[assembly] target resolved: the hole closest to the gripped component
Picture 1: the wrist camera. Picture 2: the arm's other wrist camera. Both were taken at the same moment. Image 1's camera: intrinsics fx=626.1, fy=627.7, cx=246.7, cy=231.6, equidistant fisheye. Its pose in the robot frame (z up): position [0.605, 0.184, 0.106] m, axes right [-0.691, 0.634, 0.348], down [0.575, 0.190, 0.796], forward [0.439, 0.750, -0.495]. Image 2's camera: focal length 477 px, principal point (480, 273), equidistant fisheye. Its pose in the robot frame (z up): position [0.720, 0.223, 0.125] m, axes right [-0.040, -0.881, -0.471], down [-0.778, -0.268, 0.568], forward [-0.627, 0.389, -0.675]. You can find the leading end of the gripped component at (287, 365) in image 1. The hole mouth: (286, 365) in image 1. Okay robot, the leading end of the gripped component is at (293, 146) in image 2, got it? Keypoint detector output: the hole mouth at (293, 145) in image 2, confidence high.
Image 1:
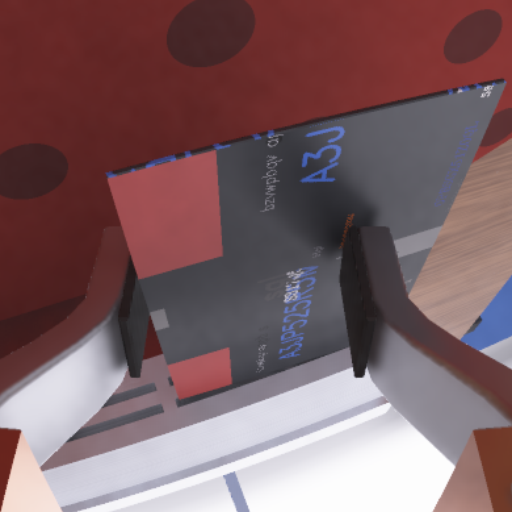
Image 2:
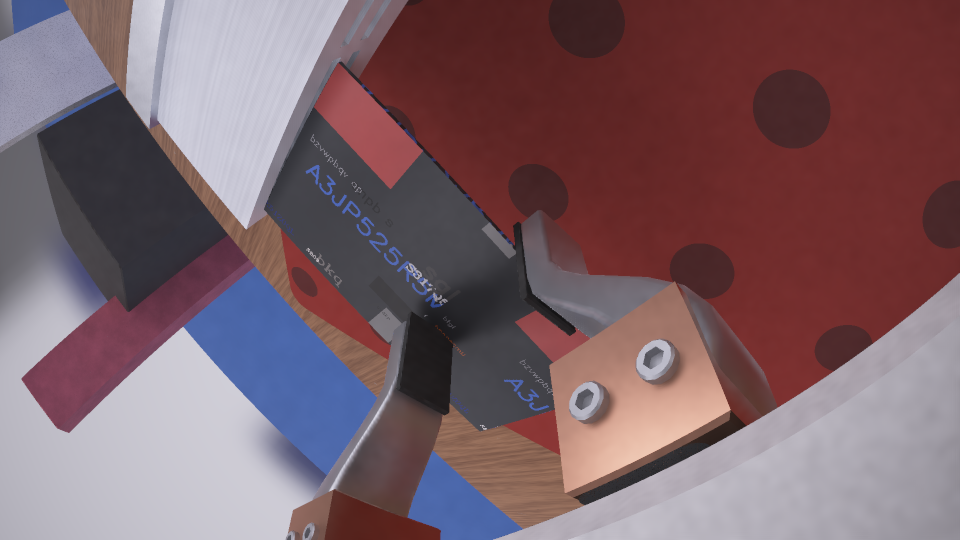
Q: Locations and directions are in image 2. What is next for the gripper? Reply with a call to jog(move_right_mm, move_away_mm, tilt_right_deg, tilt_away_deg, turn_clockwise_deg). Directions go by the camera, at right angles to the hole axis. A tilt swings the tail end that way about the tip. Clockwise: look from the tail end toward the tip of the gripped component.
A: jog(0.2, -0.1, 0, 0, -2)
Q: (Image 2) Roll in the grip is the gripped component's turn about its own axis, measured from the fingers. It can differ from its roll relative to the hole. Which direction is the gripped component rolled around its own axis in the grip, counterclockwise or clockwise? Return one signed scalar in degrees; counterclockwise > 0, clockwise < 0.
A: 18
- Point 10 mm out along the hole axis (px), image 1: (288, 350)
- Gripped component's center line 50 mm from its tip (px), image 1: (304, 263)
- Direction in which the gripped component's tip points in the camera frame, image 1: [0.00, 0.53, 0.85]
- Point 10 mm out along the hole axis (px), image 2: (321, 176)
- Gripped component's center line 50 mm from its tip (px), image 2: (442, 306)
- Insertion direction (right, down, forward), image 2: [-0.68, -0.72, -0.14]
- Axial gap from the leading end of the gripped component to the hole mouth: 0 mm
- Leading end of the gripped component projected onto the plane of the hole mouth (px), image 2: (293, 146)
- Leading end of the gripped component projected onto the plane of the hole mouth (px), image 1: (287, 365)
